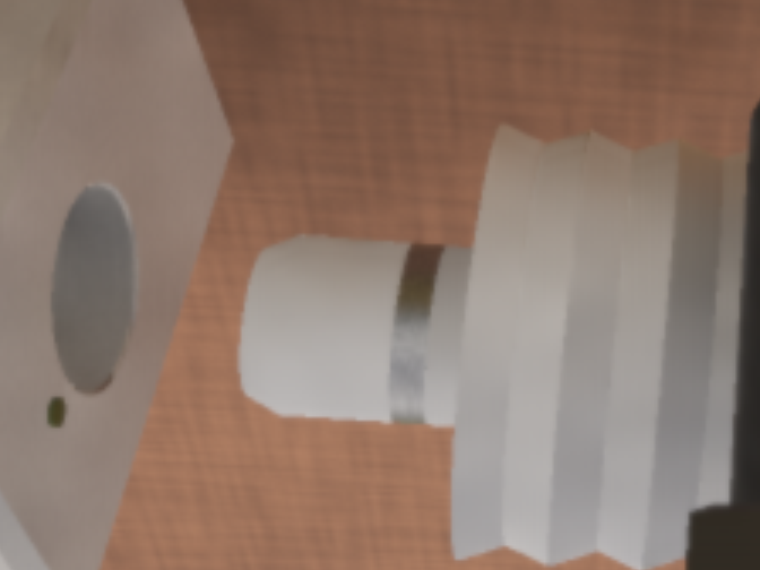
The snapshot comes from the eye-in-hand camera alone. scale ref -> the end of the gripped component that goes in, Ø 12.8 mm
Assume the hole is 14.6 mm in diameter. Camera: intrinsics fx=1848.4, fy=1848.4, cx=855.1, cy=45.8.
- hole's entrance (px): [97, 287]
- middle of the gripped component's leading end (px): [257, 321]
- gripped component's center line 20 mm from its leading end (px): [540, 341]
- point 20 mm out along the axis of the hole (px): [379, 287]
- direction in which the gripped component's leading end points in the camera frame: [-0.99, -0.09, -0.10]
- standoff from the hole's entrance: 11.1 mm
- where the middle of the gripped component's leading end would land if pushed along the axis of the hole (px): [101, 321]
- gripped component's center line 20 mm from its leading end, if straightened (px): [537, 321]

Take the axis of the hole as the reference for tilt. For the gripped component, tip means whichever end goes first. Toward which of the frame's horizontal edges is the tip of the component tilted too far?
Toward the top edge

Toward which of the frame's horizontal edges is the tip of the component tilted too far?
Toward the top edge

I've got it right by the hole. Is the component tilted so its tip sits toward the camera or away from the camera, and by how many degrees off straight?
Tip toward the camera, 7°

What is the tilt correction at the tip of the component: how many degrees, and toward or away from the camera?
7° away from the camera
